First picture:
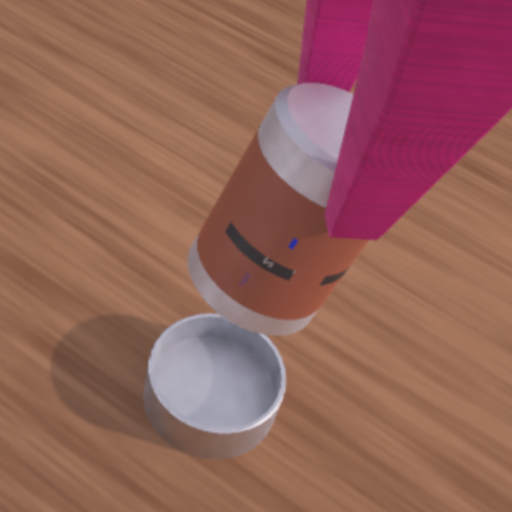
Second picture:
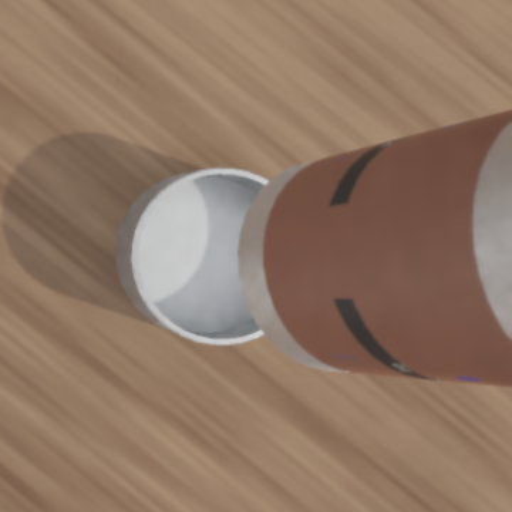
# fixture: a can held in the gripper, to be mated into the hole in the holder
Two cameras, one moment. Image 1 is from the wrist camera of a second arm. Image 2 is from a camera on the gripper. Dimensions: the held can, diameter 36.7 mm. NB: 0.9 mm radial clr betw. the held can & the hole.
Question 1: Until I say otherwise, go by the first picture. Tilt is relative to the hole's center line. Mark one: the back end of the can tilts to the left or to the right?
right
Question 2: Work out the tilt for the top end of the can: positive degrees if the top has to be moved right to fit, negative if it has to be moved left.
-13°
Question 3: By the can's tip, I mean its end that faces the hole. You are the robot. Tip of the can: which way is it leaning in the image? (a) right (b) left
b
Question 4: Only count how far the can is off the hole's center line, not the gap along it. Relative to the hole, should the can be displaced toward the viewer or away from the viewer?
Toward the viewer
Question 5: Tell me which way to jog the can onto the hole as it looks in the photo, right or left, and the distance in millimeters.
Left, 1.7 millimeters
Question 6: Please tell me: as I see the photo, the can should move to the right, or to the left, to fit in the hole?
To the left
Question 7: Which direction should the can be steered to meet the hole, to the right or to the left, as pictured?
It should be steered to the left.
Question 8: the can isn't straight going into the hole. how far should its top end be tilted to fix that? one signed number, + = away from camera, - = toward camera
-12°
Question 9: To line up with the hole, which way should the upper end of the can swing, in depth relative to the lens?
Toward the lens
